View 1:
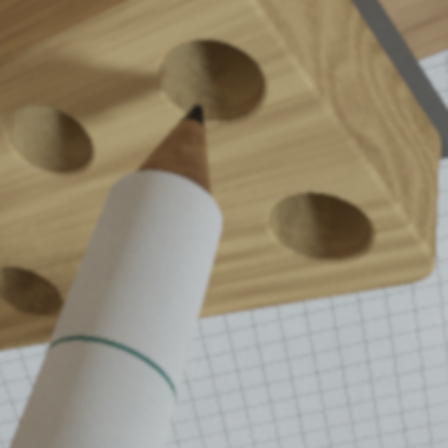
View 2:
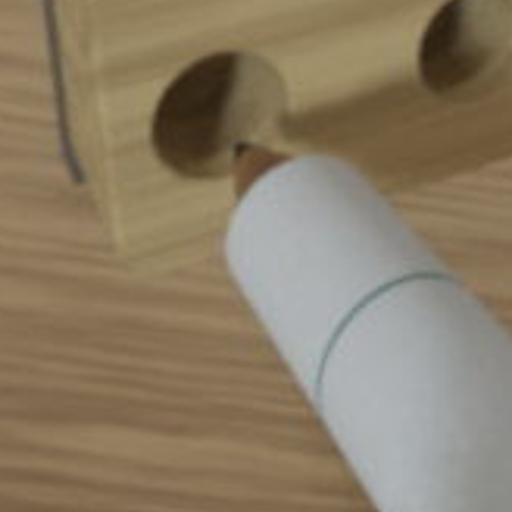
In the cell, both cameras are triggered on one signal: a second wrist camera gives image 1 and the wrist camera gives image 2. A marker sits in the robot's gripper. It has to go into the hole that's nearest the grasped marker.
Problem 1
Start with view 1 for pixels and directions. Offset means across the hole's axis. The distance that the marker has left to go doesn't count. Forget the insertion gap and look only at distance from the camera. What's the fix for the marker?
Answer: Move it away from the camera.
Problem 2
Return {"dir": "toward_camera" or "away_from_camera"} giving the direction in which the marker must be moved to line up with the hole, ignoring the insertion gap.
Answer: {"dir": "away_from_camera"}
